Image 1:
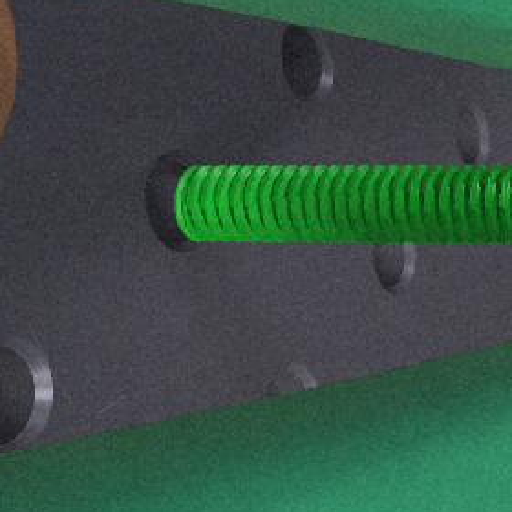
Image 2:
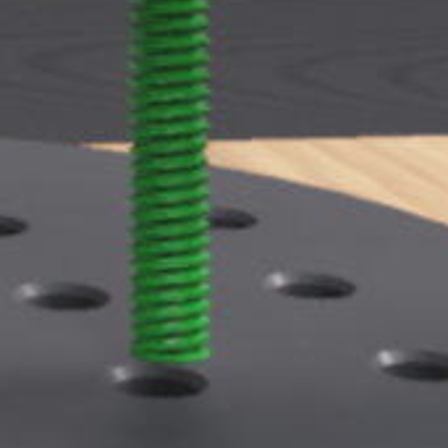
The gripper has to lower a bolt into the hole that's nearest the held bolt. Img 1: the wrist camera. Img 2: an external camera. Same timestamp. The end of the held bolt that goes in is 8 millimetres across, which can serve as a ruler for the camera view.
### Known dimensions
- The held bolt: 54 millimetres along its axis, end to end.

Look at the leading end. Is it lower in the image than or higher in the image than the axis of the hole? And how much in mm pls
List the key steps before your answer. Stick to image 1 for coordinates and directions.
Leading end at (195, 202), hole at (181, 201)
Gap along the axis ≈ 2.6 mm
Pushed straight in, it lands at (174, 204)
Its miss has a component of 2.9 px down in the image
Scale that way ≈ 9.76 px/mm
Offset = 2.9 / 9.76 = 0.3 mm
Answer: lower, 0.3 mm
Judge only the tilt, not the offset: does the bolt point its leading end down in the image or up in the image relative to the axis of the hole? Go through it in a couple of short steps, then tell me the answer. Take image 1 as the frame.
Leading end at (195, 202)
30 mm back along its center line: (473, 204)
If it were straight, that would be at (463, 181)
The difference has a component of 23.5 px down in the image
At about 10.3 px/mm, that's 23.5 / 10.3 = 2.3 mm
Its tail end leans asin(2.3 / 30) = 4° that way, so its leading end points up in the image
Answer: up
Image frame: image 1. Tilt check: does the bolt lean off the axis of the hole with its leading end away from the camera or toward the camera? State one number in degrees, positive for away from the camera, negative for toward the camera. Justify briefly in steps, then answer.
If it were straight, the bolt would be seen about 52° from end-on
It's seen about 56° from end-on
Its tail end leans 56 - 52 = 4° away from the camera, so its leading end points toward the camera
Answer: -4
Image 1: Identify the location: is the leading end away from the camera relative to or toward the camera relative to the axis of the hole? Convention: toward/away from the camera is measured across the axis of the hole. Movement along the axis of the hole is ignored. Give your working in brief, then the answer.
Image 1: leading end at (195, 202), hole at (181, 201)
Image 2: leading end at (169, 356), hole at (155, 380)
Let g be the gap along the axis, d the offset away from image 1's camera, and s the offset downward in image 1
s ≈ 0.3 mm
In image 1 it looks 1.3 mm out along the axis: 0.79 g + 0.62 d = 1.3
In image 2 it looks 1.2 mm across the axis (right is positive): -0.98 d + 0.2 s = 1.2
Solving: g = 2.6 mm, d = -1.2 mm
Answer: toward
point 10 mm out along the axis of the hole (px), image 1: (266, 194)
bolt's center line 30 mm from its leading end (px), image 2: (168, 35)
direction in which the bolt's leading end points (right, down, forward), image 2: [-0.03, 0.92, 0.39]
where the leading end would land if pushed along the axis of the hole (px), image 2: (168, 381)
